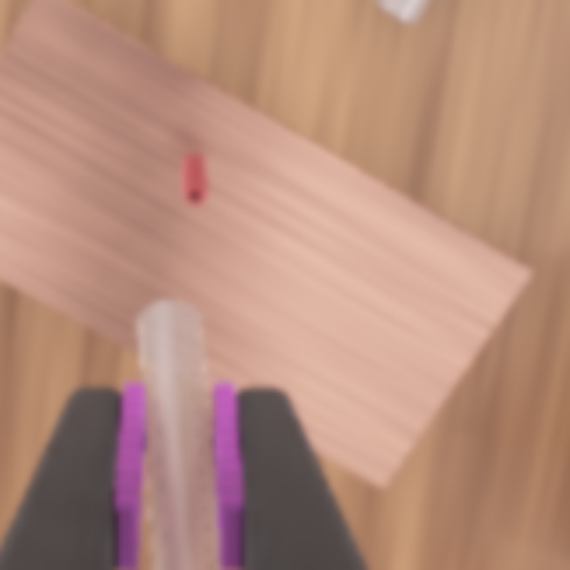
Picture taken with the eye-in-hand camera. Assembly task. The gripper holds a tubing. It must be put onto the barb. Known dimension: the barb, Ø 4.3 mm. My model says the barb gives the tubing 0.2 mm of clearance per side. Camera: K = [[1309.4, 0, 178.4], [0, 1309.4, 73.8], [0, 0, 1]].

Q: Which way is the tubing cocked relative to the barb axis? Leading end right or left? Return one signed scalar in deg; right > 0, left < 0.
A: -3.6
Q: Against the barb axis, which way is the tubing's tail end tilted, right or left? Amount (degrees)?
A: 3.6 degrees right
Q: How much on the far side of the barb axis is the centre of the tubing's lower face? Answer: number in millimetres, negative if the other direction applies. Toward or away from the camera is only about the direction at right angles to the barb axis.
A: -0.6
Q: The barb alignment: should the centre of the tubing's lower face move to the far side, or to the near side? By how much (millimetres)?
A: 0.6 mm to the far side
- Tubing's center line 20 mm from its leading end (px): (180, 464)
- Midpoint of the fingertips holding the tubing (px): (178, 410)
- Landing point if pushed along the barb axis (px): (171, 192)
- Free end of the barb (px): (195, 195)
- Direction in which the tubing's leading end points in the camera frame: [-0.07, -0.69, 0.72]
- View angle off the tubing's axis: 54.5 degrees
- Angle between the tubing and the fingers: 31.5 degrees
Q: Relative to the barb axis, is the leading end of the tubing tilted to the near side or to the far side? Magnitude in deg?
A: 31.3 degrees to the near side
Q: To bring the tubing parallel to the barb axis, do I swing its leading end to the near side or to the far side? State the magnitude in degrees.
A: 31.3 degrees to the far side
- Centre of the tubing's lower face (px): (169, 317)
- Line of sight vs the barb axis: 17.9 degrees
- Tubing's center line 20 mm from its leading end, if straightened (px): (168, 391)
